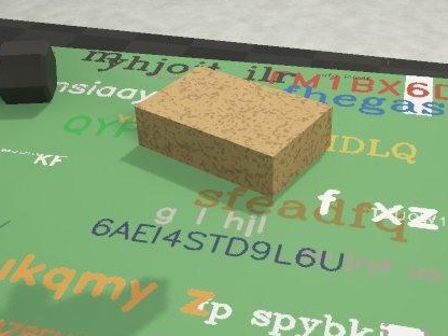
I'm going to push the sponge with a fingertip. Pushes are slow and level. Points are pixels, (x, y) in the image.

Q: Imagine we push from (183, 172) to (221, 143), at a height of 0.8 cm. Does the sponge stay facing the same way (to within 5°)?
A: Yes
